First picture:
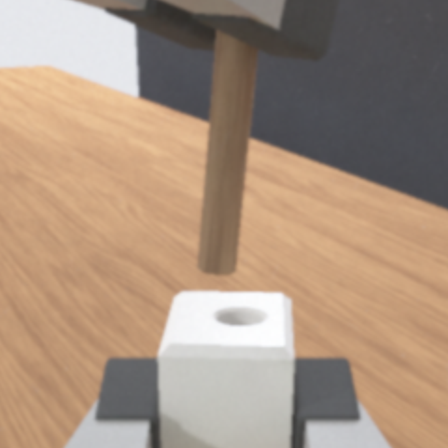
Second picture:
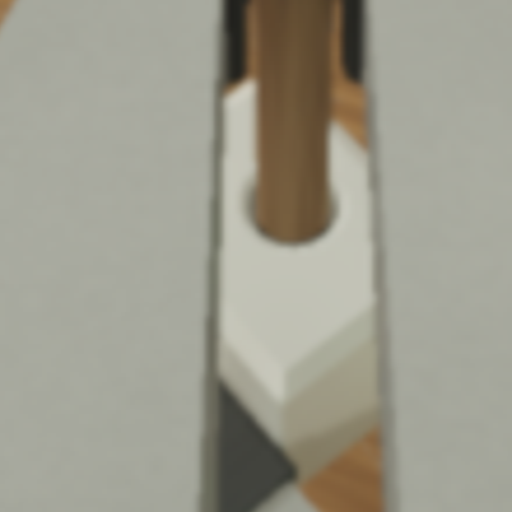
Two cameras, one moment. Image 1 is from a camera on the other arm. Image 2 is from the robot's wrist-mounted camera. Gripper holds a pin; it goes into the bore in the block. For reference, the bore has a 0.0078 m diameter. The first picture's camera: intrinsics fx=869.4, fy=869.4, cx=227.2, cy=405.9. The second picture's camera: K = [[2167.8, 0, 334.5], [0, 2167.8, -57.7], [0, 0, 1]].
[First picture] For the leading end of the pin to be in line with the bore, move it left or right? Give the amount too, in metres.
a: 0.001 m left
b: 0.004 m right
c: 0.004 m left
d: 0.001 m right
b
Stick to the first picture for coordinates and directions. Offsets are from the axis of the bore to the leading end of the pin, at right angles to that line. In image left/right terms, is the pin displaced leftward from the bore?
Yes
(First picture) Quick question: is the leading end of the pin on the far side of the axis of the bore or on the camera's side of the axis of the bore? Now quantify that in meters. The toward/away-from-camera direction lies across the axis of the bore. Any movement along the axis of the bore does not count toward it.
camera's side, 0.004 m
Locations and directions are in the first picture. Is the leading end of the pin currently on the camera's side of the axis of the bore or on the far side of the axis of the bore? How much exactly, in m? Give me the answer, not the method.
camera's side, 0.004 m
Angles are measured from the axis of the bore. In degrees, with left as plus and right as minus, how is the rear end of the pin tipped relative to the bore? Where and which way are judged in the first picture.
-5°
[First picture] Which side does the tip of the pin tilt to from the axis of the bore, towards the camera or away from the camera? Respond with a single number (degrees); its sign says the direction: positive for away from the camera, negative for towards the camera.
-5
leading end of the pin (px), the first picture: (216, 271)
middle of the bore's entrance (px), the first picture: (240, 316)
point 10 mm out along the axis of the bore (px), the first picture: (241, 253)
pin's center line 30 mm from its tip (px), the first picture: (236, 51)
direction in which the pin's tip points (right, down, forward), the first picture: [-0.09, 0.92, 0.38]
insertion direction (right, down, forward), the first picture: [-0.01, 0.89, 0.46]
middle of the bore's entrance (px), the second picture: (294, 202)
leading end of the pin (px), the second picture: (292, 214)
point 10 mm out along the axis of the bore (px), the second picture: (293, 142)
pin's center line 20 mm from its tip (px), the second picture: (292, 53)
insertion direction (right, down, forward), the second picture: [-0.01, 0.56, 0.83]
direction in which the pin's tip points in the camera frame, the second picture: [-0.02, 0.66, 0.75]
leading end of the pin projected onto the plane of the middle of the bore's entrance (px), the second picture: (293, 263)
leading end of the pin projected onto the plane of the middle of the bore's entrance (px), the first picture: (216, 326)
